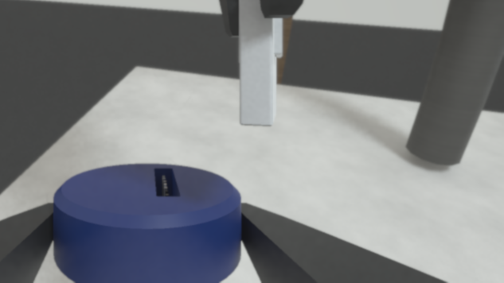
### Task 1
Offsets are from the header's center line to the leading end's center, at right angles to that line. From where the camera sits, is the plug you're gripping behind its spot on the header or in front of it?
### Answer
In front
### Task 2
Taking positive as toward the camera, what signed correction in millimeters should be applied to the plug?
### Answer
-20.3 mm
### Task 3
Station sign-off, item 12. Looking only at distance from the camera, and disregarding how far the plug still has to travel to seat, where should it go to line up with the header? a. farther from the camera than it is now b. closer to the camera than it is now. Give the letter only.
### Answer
a
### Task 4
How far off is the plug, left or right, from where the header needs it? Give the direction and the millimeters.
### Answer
22.4 mm right
